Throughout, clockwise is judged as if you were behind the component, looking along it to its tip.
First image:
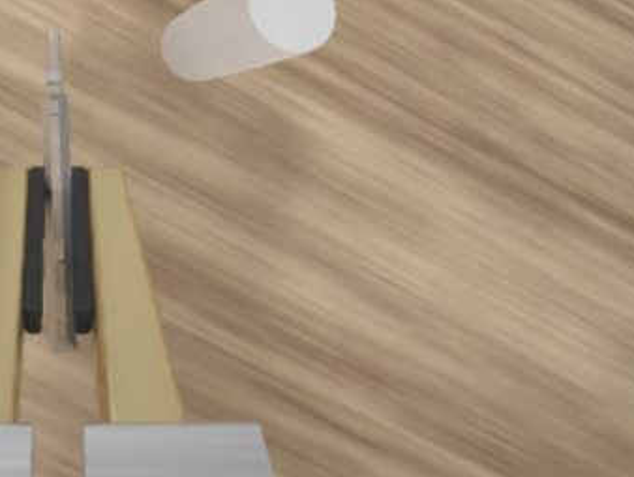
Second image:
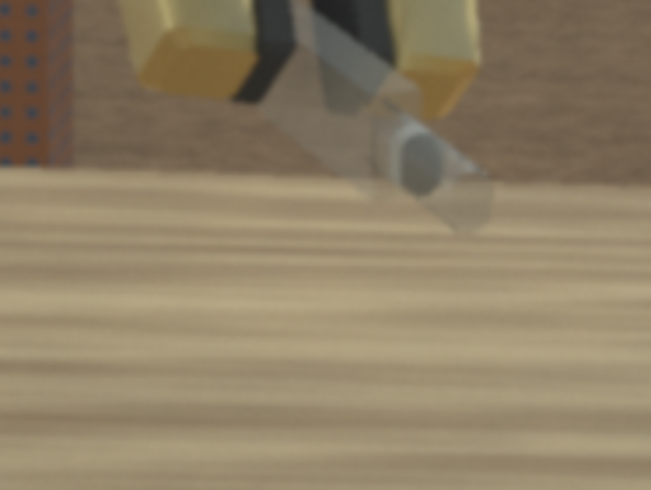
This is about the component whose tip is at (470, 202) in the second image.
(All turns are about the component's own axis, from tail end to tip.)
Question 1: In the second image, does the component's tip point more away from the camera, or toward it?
Toward

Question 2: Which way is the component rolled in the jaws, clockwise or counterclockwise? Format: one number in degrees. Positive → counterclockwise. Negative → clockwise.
-13

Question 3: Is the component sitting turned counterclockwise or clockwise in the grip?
Clockwise
